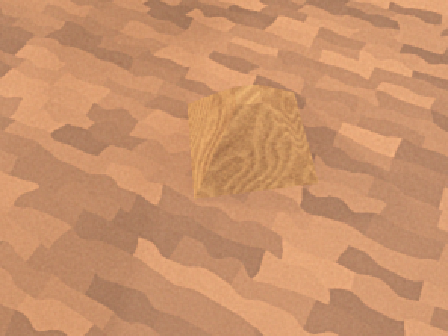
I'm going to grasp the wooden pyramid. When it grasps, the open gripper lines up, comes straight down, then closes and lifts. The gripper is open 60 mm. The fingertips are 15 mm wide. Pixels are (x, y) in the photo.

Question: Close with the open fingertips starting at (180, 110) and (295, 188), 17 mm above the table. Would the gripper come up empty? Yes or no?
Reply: Yes
